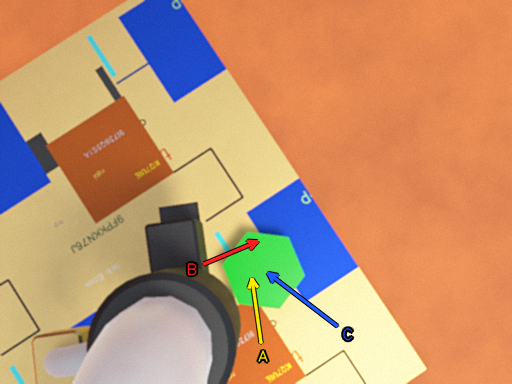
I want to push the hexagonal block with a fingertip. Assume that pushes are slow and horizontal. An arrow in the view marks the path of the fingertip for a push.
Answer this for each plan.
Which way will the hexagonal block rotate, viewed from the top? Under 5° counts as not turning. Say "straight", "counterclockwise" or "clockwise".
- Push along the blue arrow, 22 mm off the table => straight
